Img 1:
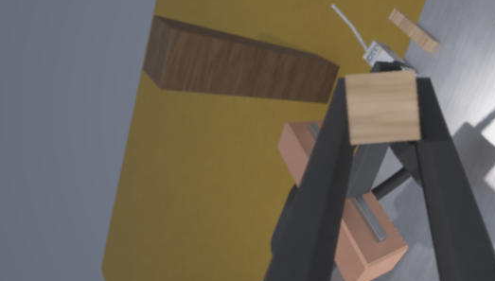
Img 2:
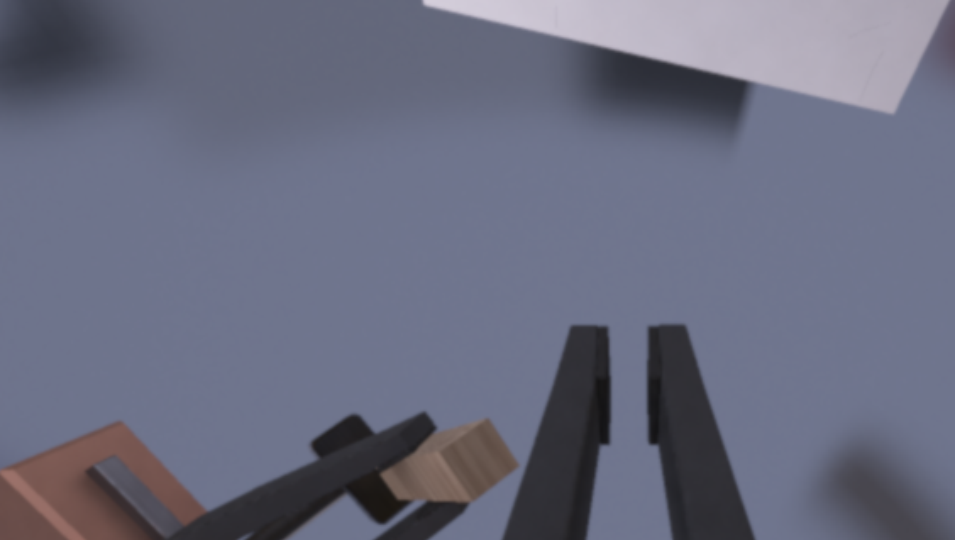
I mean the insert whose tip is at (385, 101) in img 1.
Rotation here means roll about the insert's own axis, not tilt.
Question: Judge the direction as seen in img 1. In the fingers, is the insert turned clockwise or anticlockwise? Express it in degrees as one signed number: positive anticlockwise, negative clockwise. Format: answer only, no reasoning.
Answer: 4
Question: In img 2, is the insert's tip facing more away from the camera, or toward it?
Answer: Toward
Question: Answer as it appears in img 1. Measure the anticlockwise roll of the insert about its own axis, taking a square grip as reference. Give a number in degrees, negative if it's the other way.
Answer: 4
